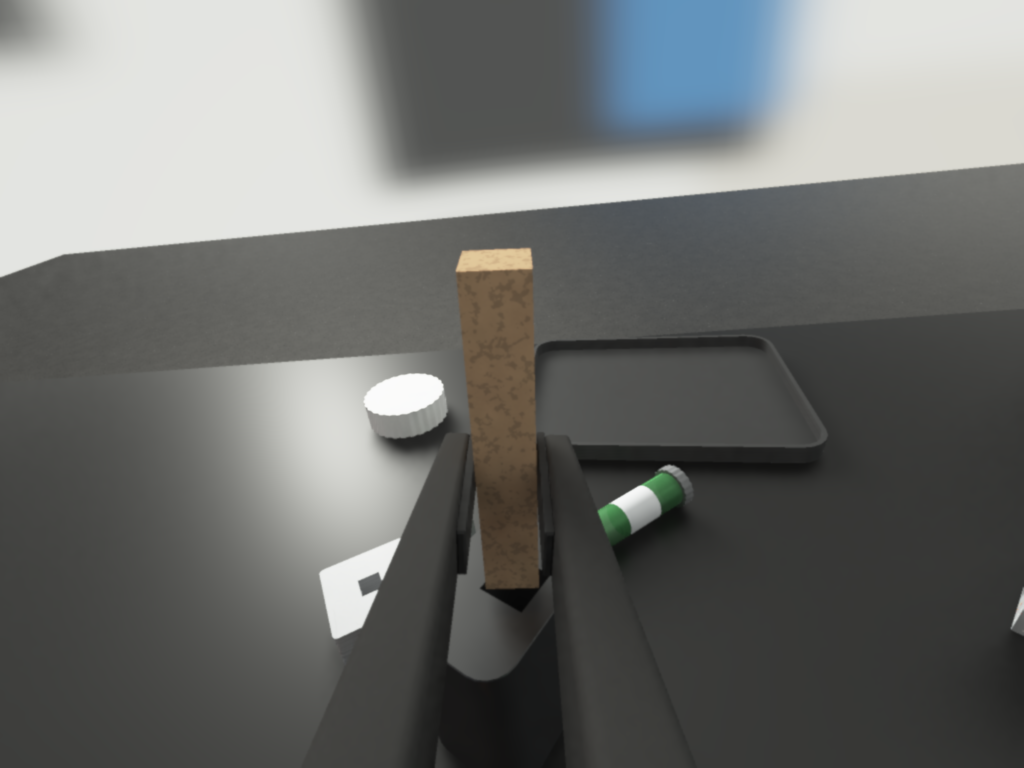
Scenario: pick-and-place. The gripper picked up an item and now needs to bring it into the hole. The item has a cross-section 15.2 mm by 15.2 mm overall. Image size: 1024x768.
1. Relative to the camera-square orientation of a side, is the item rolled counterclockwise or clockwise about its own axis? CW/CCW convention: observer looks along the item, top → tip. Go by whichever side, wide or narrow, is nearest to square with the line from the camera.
Clockwise
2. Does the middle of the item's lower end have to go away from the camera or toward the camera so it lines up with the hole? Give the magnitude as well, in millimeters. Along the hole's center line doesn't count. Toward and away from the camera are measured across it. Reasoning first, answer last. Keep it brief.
Tip at [512, 567], hole at [515, 581]
Gap along the axis ≈ 5.7 mm
Pushed straight in, it lands at [514, 579]
Its miss has a component of 1.8 px away from the camera
Scale that way ≈ 2.71 px/mm
Offset = 1.8 / 2.71 = 0.7 mm
=> Toward, 0.7 mm
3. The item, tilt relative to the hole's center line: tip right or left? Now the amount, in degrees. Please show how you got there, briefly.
Tip at [512, 567]
50 mm back along its center line: [504, 428]
If it were straight, that would be at [492, 430]
The difference has a component of 12.3 px right
At about 3.98 px/mm, that's 12.3 / 3.98 = 3.1 mm
Its top leans asin(3.1 / 50) = 4° that way, so its tip points left
=> Left, 4 degrees
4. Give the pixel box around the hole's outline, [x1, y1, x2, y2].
[479, 553, 550, 612]
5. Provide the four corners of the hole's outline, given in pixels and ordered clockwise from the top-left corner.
[510, 553], [550, 574], [521, 612], [479, 588]
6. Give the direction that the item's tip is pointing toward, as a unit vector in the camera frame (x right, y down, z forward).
[0.04, 0.87, 0.49]
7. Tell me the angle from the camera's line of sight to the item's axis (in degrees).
41 degrees
